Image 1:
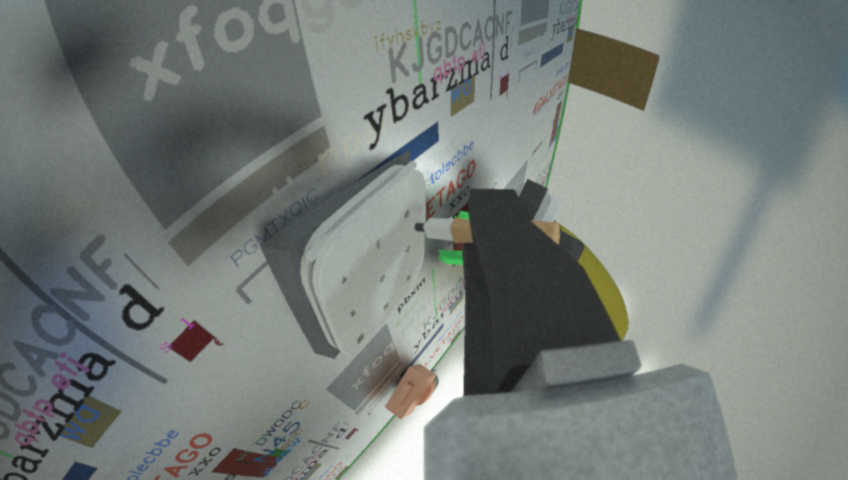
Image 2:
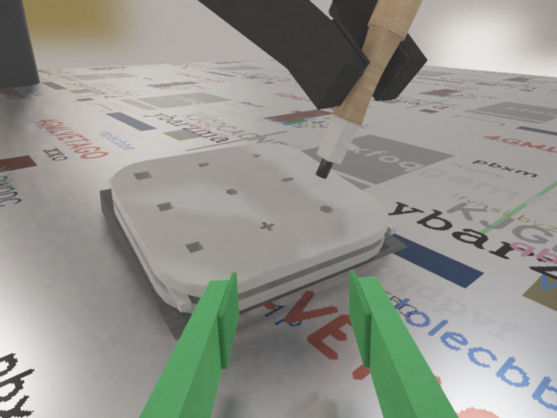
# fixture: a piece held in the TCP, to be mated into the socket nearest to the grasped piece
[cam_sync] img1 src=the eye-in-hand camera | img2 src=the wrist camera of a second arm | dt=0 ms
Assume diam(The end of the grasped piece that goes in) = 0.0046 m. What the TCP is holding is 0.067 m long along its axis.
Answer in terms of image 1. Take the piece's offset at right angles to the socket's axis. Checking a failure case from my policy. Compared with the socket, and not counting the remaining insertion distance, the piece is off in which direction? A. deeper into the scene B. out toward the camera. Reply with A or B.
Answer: B
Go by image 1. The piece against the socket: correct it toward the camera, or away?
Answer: away
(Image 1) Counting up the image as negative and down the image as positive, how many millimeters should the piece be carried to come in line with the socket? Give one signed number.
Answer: -4 mm
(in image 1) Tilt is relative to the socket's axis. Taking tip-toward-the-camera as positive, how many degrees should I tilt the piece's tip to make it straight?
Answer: 15 degrees
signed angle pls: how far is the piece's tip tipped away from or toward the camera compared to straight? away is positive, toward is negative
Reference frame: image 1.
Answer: +15°
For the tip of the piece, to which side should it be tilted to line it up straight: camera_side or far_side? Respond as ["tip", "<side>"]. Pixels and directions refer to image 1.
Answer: ["tip", "camera_side"]
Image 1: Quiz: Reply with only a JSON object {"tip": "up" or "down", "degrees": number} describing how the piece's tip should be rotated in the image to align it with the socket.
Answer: {"tip": "up", "degrees": 14}
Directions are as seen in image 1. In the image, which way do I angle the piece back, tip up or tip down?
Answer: Tip up
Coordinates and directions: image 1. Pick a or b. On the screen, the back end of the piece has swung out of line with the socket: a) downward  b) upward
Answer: b
